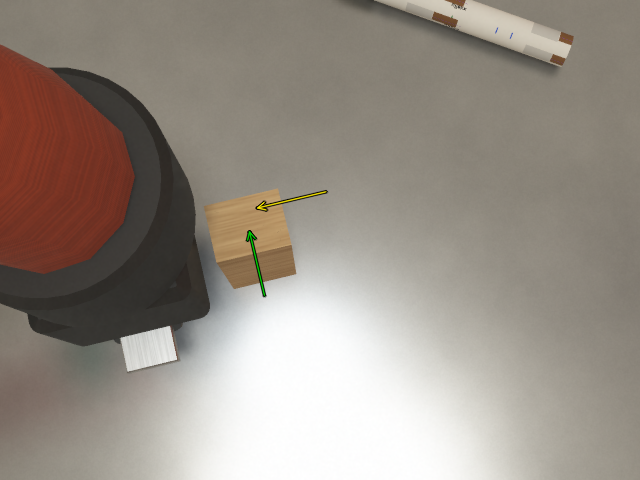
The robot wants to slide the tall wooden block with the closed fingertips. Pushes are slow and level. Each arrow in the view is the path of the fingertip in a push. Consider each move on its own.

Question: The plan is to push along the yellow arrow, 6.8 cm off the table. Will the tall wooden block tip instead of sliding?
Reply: Yes.

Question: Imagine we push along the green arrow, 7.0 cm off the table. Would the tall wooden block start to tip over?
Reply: Yes.
